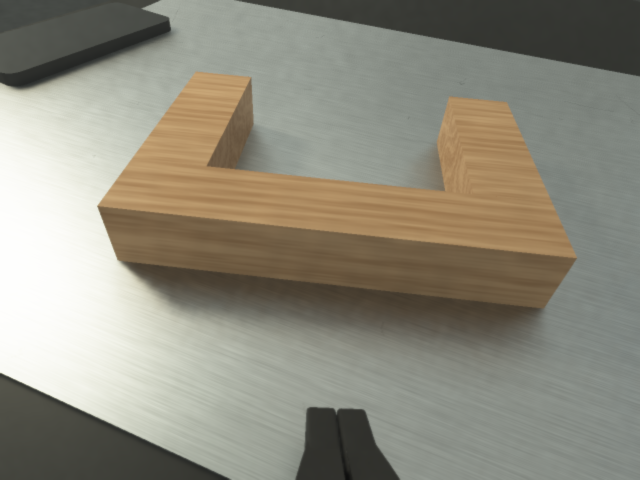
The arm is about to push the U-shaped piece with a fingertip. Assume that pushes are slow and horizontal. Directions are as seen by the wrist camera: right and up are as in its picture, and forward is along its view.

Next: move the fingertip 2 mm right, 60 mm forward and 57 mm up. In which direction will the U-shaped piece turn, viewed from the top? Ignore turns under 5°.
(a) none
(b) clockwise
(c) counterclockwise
a

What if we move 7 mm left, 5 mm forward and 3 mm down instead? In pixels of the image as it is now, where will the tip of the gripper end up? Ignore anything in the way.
[310, 430]
